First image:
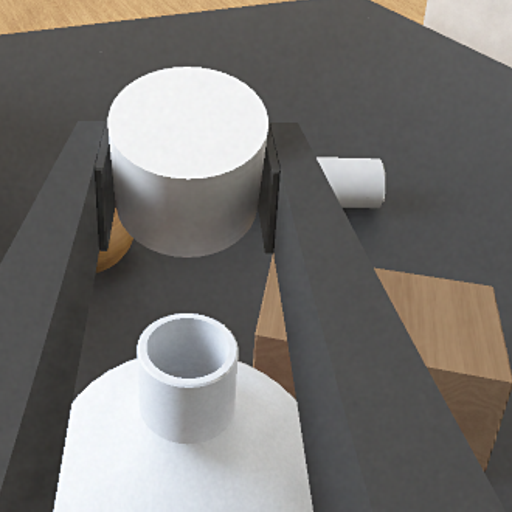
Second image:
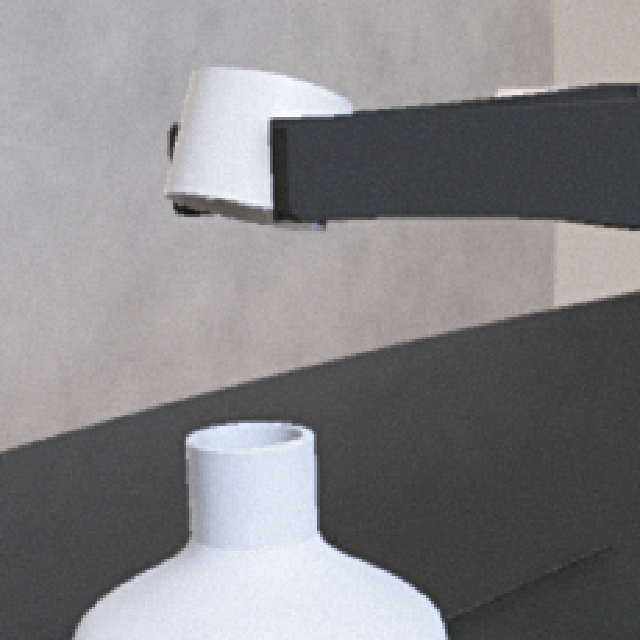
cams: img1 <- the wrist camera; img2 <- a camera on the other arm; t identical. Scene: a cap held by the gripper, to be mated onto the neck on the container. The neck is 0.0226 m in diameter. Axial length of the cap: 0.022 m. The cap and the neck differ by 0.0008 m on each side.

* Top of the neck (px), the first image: (187, 346)
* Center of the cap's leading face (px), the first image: (186, 199)
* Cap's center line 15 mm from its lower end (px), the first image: (187, 146)
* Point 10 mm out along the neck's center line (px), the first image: (188, 312)
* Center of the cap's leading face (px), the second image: (244, 213)
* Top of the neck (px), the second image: (250, 435)
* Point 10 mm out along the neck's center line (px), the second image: (247, 379)
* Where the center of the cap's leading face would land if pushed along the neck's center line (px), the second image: (253, 435)
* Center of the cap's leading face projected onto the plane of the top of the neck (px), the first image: (184, 347)

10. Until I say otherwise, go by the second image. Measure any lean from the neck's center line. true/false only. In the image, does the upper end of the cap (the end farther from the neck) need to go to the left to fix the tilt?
true

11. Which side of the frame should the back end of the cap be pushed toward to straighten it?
Left

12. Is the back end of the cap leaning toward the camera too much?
No

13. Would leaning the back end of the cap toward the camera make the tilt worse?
No
